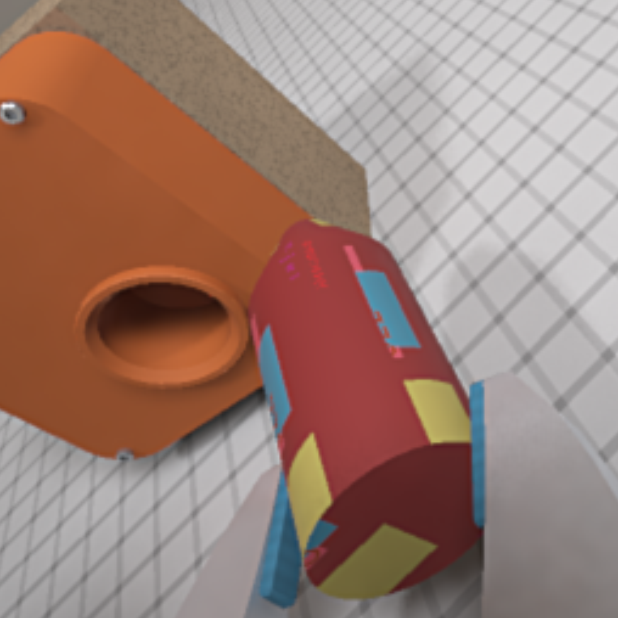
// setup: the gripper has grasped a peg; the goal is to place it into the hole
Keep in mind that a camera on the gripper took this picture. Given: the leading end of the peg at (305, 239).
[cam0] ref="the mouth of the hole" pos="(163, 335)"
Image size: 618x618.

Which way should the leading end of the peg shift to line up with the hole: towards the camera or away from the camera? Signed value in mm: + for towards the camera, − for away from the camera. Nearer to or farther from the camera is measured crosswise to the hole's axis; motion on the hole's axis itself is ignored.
-33.1
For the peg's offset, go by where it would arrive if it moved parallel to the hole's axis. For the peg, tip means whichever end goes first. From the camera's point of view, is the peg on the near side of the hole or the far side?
The near side.
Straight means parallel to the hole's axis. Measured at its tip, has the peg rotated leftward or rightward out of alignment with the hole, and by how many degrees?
Leftward, 13.2°
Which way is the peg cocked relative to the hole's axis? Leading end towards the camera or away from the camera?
away
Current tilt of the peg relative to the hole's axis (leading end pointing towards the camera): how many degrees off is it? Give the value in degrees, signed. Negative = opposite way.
-7.7
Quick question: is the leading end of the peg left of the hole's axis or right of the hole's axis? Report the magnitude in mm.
right, 25.6 mm
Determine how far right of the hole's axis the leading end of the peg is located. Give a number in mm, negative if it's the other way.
25.6
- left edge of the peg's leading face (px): (280, 241)
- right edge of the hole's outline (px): (230, 339)
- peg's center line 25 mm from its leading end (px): (339, 331)
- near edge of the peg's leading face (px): (308, 218)
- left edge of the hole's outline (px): (94, 331)
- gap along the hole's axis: 2.6 mm
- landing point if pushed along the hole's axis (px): (305, 230)
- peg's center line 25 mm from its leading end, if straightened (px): (302, 347)
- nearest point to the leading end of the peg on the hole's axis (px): (161, 345)
